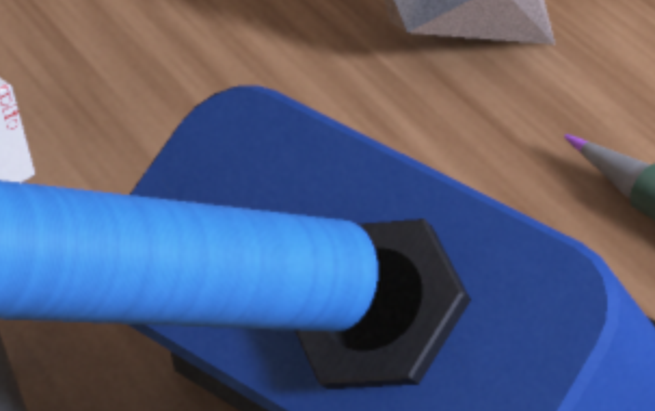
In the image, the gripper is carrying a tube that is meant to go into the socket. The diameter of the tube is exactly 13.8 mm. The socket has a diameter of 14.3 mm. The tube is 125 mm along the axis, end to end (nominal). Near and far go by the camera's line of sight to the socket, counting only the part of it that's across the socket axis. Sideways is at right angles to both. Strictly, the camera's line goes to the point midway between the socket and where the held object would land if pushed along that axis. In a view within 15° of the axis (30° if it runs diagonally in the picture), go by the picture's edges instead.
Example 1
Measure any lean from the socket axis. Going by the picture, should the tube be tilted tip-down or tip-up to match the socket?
tip-down
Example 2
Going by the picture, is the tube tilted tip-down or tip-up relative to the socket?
tip-up
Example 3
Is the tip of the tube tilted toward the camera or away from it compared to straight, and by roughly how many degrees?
Toward the camera, 9.5°
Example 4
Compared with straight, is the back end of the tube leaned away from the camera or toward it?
Away from the camera
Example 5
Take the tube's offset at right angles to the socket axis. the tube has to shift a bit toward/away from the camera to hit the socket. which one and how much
away, 0.9 mm
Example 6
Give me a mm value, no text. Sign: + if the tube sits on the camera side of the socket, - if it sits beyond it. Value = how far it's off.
0.9
